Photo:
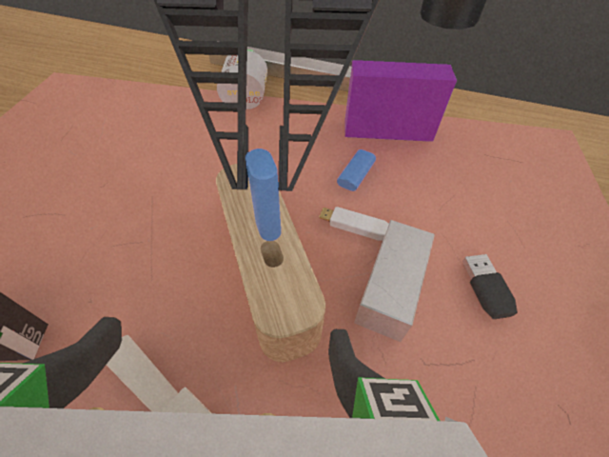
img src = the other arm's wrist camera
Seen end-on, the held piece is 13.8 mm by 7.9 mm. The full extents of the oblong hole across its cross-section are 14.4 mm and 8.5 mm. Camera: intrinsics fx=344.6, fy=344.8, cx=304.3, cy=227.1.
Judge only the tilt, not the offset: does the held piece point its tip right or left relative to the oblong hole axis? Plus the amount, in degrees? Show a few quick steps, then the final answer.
Tip at [268, 227]
30 mm back along its center line: [261, 166]
If it were straight, that would be at [261, 166]
The difference has a component of 0.0 px right
At about 3.34 px/mm, that's 0.0 / 3.34 = 0.0 mm
Its upper end leans asin(0.0 / 30) = 0° that way
Answer: 0 deg
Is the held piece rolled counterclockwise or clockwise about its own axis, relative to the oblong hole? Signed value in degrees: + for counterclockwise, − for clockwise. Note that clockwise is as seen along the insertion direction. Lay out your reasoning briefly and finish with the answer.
Across its tip, its midline runs from [259, 229] to [277, 224]
Matched to the oblong hole, that would run from [259, 229] to [277, 224]
So it's rolled about 0°
Answer: 0
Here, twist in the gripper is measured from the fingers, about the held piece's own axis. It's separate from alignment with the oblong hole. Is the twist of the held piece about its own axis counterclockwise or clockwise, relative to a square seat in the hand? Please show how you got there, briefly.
Across its tip, its midline runs from [259, 229] to [277, 224]
Square in the fingers, that would run from [259, 226] to [277, 227]
So it's rolled about 21° counterclockwise
Answer: counterclockwise
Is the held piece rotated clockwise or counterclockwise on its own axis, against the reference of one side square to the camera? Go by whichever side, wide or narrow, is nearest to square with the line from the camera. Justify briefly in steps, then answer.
Across its tip, its midline runs from [259, 229] to [277, 224]
Square to the camera, that would run from [259, 228] to [277, 226]
So it's rolled about 11° counterclockwise
Answer: counterclockwise
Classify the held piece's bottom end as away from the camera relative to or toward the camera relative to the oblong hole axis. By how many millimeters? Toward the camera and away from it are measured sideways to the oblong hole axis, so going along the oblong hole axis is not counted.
4.6 mm toward
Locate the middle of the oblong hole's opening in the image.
[271, 253]
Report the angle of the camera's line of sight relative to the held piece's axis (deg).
38
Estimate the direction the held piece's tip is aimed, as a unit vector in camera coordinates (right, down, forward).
[-0.02, 0.61, 0.79]
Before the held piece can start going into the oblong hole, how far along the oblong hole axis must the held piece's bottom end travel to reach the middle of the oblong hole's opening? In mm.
24.9 mm
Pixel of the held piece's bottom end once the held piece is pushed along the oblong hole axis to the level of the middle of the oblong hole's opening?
[272, 262]
